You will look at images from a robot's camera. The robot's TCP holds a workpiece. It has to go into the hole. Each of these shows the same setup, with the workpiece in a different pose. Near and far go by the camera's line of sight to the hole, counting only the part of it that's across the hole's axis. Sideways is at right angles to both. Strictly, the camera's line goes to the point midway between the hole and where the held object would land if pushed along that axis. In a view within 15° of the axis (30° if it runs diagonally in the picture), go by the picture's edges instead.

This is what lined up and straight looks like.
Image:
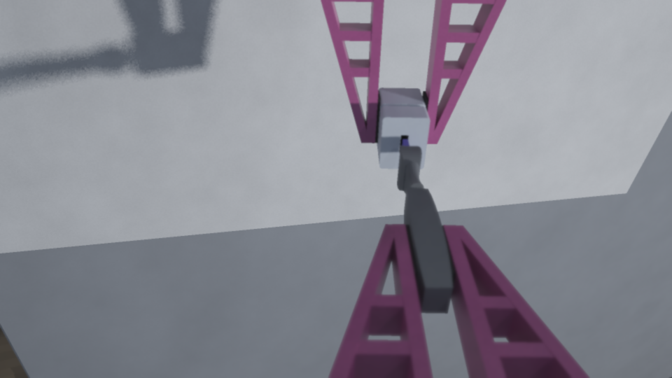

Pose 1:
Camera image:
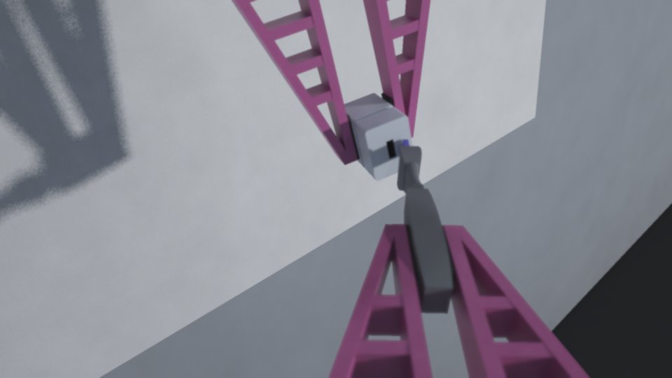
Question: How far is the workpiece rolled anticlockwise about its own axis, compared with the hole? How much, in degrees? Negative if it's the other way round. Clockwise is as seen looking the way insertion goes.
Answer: -14
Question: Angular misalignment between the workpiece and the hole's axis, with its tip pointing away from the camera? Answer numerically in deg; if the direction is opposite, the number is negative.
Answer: 13
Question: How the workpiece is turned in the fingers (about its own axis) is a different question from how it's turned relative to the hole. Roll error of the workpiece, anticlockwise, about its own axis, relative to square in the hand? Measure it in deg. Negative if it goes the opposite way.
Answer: 0
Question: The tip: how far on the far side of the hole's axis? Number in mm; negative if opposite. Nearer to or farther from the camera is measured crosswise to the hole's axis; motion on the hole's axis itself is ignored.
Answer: 2.7
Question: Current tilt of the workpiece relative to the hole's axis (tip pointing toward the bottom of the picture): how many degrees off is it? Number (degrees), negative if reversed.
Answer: -18
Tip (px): [404, 146]
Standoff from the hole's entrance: 0.6 mm

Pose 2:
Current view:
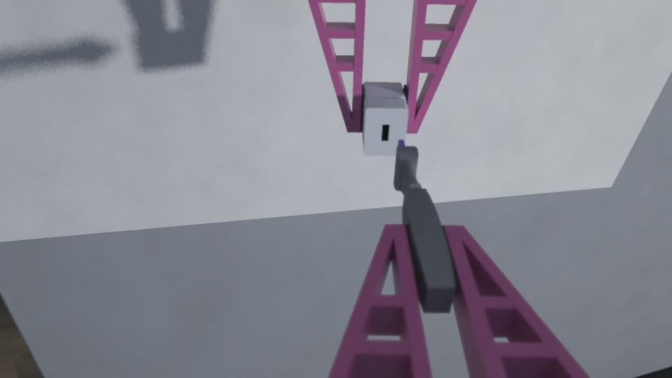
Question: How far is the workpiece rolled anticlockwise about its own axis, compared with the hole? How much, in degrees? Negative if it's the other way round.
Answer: 0
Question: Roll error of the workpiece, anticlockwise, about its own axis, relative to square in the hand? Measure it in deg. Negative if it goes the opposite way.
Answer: 0
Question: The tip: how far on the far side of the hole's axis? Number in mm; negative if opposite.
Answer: -3.1
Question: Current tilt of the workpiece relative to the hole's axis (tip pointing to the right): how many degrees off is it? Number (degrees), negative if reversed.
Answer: -2
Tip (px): [400, 147]
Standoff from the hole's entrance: 16.6 mm
